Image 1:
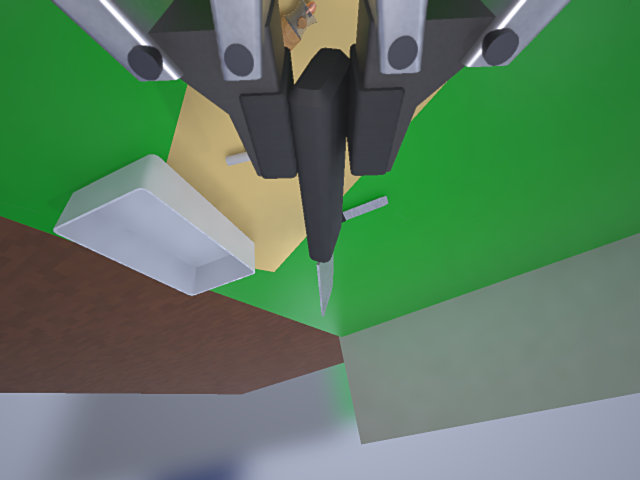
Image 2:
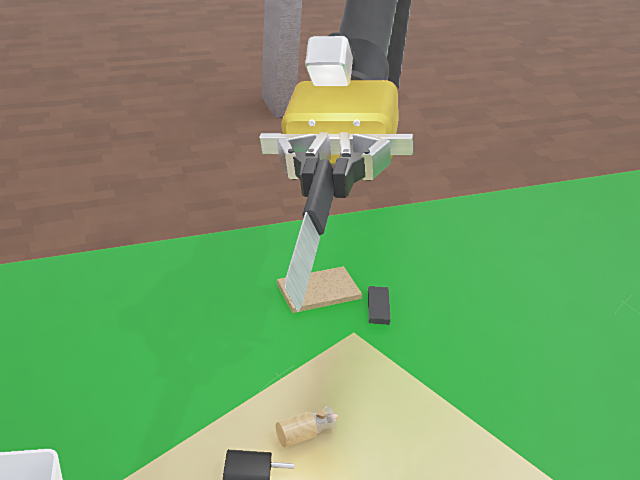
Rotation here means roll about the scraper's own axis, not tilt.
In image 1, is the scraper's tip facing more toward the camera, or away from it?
away
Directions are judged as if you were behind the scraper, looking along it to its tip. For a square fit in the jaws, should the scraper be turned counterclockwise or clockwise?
counterclockwise
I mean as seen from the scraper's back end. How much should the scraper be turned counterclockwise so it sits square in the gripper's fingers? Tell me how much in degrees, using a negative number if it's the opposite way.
18
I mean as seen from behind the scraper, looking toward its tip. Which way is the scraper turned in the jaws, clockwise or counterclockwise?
clockwise
